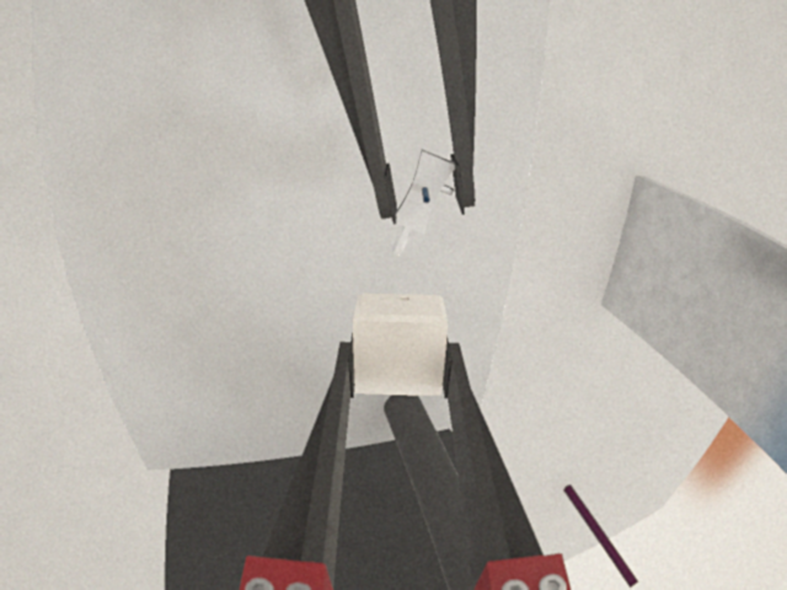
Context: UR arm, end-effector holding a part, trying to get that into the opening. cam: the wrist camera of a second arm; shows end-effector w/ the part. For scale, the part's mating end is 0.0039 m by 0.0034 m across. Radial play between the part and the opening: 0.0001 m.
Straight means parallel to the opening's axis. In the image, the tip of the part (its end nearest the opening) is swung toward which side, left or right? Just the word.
left

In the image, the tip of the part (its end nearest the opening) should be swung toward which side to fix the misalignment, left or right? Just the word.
right

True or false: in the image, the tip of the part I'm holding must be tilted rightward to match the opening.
True

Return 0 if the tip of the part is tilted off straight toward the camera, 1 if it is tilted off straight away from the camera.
1

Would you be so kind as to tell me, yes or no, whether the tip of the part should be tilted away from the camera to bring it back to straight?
No

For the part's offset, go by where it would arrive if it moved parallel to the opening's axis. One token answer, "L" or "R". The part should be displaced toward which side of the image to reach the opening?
R

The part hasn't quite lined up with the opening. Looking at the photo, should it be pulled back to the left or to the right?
It should be pulled back to the right.

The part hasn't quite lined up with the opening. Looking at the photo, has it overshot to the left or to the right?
It has overshot to the left.
